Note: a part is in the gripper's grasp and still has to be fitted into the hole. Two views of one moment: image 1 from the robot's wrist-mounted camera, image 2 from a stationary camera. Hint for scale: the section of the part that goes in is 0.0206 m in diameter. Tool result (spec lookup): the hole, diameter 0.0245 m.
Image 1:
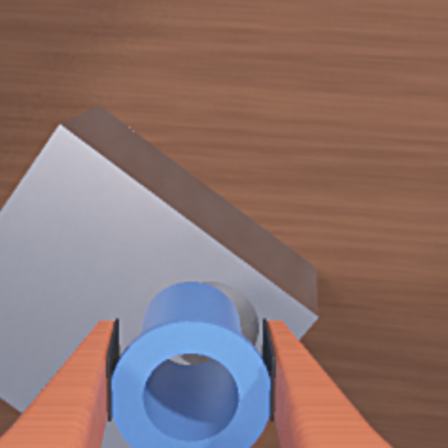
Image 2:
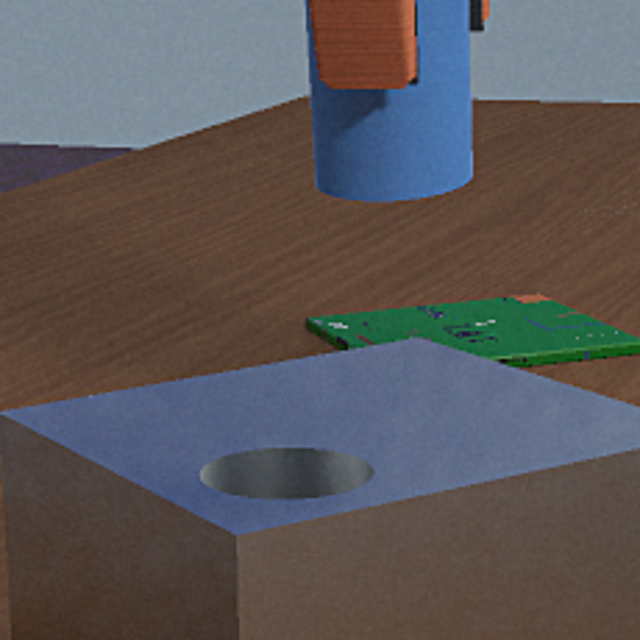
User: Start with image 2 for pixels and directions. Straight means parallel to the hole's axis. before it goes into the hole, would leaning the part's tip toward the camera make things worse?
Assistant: no
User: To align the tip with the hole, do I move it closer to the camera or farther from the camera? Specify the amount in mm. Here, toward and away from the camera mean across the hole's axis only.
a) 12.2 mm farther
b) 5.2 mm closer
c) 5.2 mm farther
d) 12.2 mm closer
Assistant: c
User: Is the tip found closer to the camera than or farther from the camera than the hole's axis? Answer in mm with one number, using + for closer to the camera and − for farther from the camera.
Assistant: 5.2
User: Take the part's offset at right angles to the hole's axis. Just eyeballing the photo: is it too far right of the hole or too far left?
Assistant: It's too far right.
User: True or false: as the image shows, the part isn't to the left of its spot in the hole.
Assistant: True
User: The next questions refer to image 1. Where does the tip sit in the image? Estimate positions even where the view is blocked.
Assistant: [190, 328]
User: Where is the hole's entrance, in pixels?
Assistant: [211, 326]
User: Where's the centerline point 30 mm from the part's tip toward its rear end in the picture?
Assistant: [190, 391]
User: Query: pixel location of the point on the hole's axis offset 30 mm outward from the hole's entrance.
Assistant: [198, 374]
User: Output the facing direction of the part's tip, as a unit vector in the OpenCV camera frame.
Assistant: [0.00, -0.25, 0.97]
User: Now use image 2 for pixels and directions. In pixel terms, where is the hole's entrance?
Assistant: [286, 472]
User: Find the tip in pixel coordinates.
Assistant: [393, 178]
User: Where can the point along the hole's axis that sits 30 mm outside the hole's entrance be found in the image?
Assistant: [283, 263]
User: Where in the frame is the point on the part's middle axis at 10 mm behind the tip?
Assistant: [390, 103]
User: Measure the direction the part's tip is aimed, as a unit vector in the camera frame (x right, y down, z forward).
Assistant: [0.10, 0.91, 0.40]
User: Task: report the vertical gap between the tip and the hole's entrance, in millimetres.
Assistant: 42.2 mm
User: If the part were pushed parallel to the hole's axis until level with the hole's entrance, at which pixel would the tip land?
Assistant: [393, 483]
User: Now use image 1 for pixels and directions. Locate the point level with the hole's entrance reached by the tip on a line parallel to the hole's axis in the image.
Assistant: [211, 268]
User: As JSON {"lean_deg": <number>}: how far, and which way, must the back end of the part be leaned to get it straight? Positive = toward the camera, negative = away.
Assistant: {"lean_deg": -2}
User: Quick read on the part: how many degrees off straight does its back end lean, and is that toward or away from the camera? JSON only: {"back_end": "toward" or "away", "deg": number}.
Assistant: {"back_end": "toward", "deg": 2}
